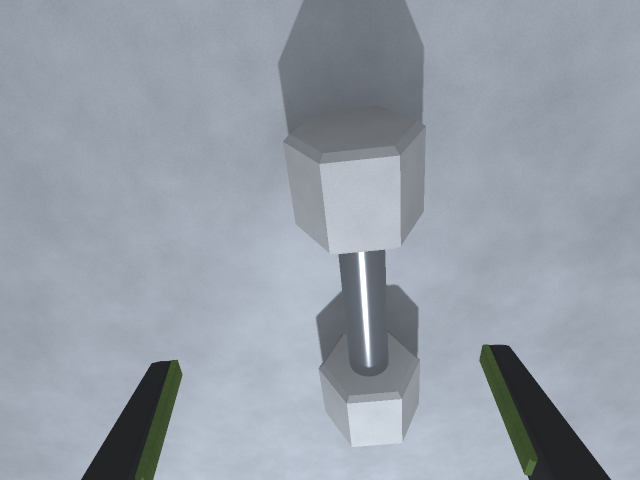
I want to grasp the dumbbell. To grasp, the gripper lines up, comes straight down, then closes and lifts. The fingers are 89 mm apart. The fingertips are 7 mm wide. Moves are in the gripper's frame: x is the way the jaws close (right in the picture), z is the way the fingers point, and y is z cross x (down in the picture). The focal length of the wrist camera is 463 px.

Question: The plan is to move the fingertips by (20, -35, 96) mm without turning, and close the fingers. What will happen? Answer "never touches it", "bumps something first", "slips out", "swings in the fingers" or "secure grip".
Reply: slips out
